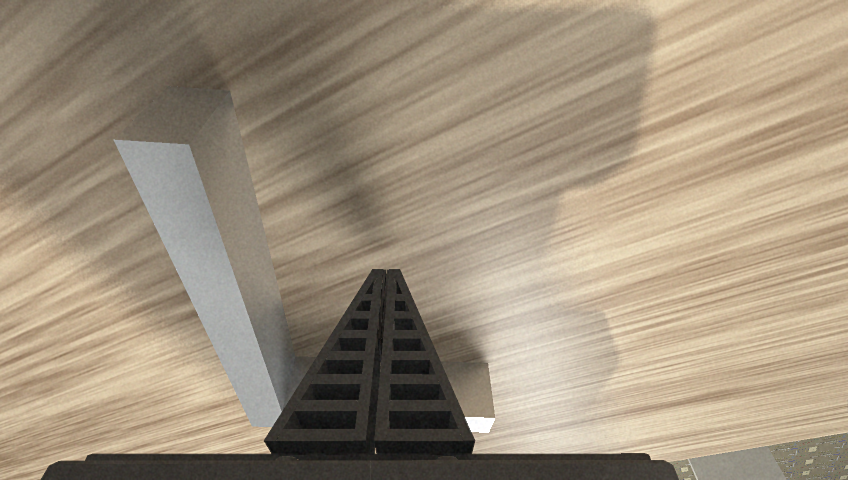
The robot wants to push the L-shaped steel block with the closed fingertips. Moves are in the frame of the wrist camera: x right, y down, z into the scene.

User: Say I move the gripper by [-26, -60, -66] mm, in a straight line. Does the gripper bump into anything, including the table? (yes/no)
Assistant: no

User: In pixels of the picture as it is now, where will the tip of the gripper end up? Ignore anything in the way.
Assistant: [217, 1]

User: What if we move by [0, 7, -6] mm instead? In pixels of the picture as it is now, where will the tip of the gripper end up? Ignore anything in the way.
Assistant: [385, 305]
